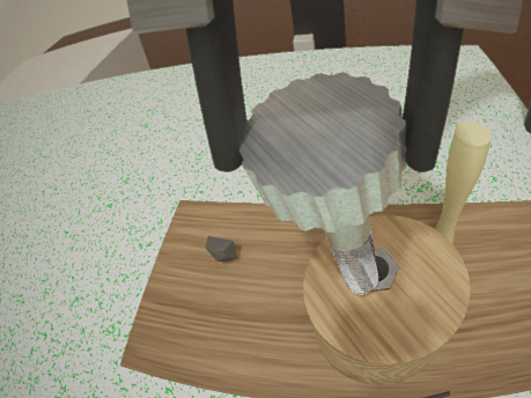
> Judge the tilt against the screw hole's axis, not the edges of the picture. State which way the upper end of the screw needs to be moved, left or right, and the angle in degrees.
Right, 5 degrees
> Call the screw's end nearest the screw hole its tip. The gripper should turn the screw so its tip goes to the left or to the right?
So the tip goes to the left.
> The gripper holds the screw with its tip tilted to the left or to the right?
The tip is tilted to the right.
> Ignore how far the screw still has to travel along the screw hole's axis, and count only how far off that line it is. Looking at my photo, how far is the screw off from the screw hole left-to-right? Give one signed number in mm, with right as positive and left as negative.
-6.9 mm
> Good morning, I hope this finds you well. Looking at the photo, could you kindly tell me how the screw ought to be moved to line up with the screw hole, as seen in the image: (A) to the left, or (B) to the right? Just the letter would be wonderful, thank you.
B
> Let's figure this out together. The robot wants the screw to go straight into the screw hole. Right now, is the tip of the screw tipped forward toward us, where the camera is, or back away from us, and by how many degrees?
Back away from us, 8 degrees.
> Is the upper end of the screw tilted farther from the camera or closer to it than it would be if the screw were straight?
closer
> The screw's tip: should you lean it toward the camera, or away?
toward
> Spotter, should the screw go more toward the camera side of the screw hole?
No
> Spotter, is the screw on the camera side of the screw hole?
Yes
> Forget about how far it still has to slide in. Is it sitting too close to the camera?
Yes
